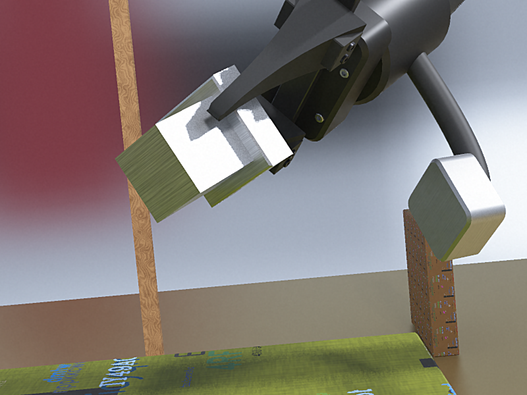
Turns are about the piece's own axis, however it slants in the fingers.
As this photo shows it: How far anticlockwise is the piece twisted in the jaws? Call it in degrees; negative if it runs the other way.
-18

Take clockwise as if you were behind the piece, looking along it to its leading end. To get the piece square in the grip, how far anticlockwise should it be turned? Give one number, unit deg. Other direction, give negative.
-18

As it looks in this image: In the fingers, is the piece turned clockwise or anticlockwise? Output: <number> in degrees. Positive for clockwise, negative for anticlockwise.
18

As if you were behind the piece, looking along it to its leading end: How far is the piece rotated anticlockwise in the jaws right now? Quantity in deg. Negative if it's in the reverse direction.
18
